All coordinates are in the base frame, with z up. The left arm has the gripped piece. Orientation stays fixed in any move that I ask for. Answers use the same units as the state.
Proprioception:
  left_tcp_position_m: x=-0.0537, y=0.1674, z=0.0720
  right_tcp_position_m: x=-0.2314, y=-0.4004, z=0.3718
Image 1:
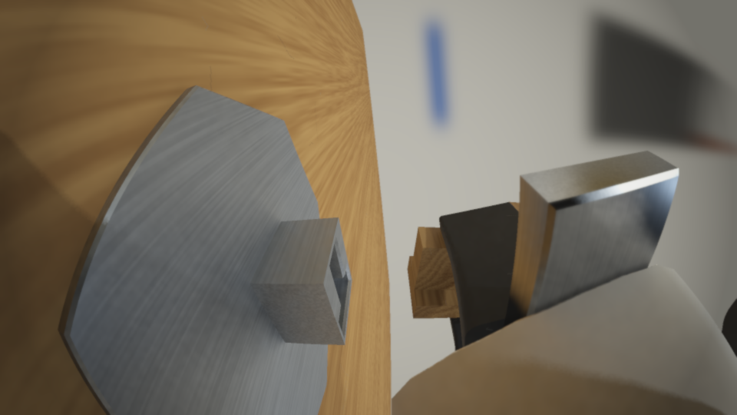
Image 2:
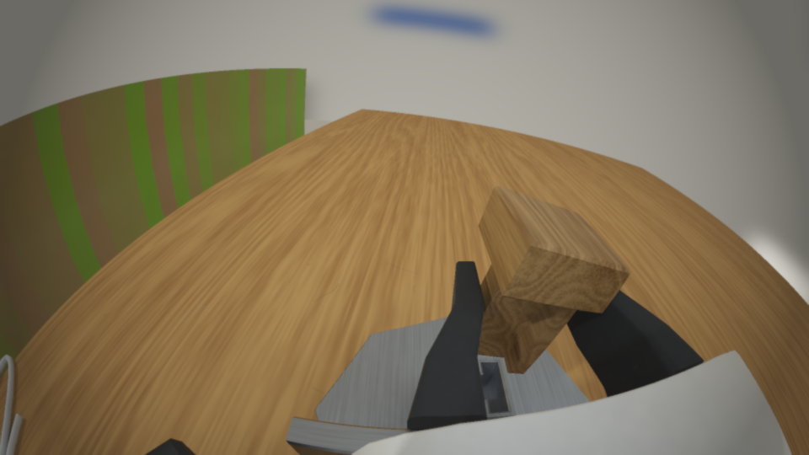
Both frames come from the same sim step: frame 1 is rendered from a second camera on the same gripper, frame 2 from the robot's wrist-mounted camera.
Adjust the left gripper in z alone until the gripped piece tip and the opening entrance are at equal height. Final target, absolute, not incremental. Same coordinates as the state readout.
x=-0.0537, y=0.1674, z=0.0481
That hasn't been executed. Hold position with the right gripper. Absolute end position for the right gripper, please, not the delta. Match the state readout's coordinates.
x=-0.2314, y=-0.4004, z=0.3718
